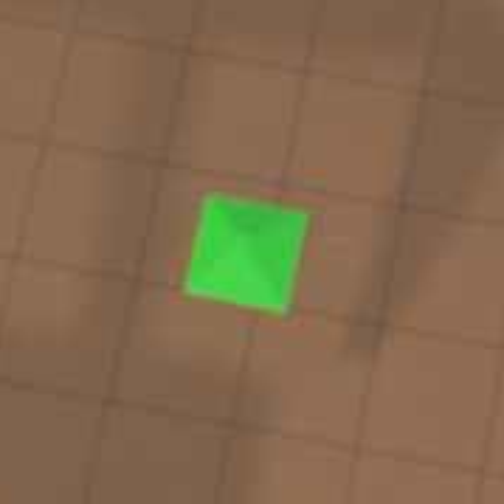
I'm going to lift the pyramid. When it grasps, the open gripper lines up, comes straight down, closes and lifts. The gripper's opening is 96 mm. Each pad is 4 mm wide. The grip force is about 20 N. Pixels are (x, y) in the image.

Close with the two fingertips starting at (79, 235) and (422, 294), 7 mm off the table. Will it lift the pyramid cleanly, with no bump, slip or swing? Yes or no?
No
